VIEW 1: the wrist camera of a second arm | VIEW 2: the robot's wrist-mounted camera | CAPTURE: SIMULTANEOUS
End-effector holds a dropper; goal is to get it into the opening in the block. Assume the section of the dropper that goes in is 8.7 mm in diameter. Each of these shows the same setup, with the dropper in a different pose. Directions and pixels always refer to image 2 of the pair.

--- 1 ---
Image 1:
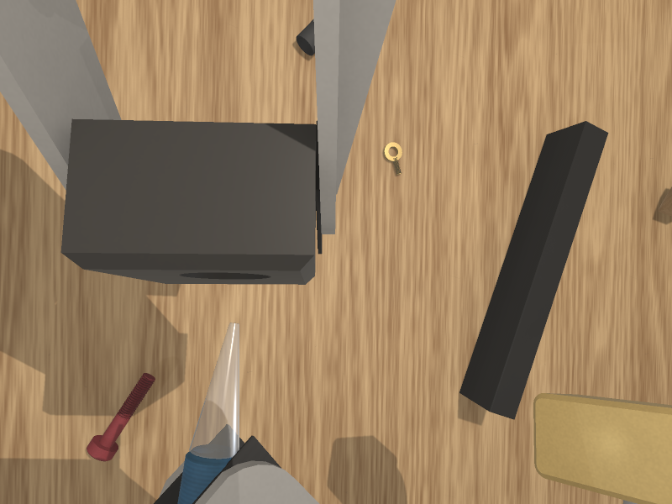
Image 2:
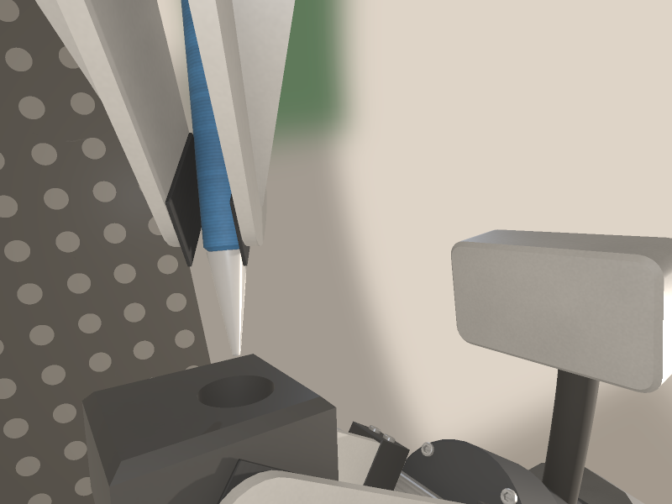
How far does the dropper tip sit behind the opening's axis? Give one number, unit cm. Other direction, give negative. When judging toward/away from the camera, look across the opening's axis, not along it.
-0.2
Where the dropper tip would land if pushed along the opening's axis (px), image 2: (238, 393)
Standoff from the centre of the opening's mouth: 0.9 cm

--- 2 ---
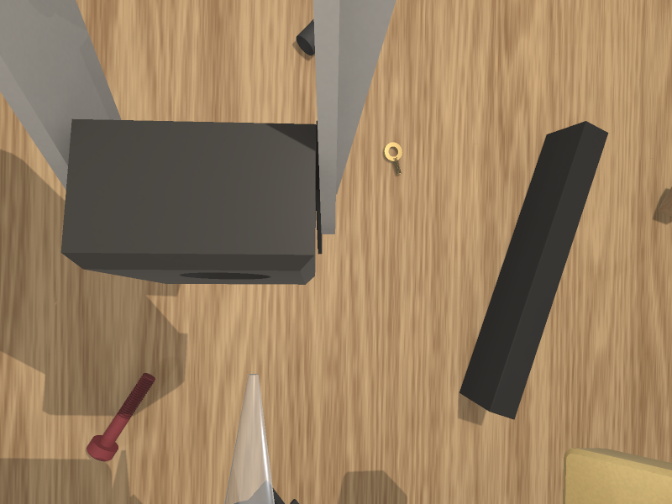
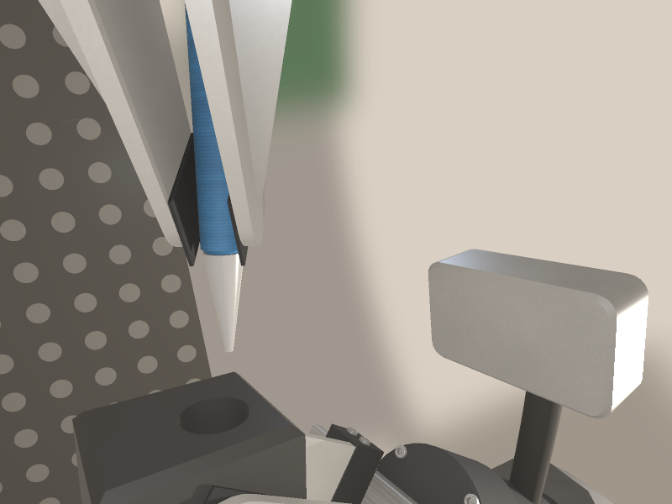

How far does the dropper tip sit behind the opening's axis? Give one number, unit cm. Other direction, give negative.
-0.5
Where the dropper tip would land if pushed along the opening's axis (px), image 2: (232, 422)
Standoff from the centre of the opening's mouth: 1.7 cm

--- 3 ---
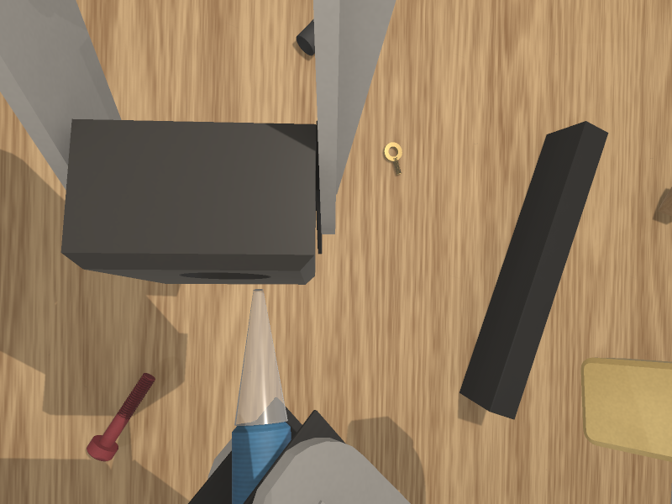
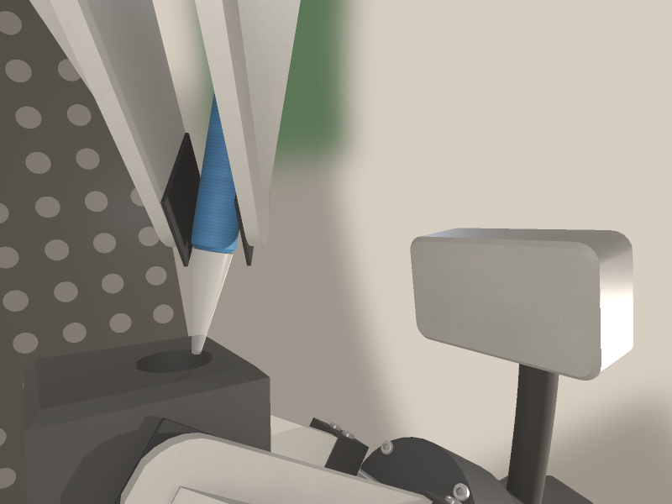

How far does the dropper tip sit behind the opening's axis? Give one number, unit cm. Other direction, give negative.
-0.5
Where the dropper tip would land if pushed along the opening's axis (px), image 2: (196, 365)
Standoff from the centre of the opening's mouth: 0.3 cm
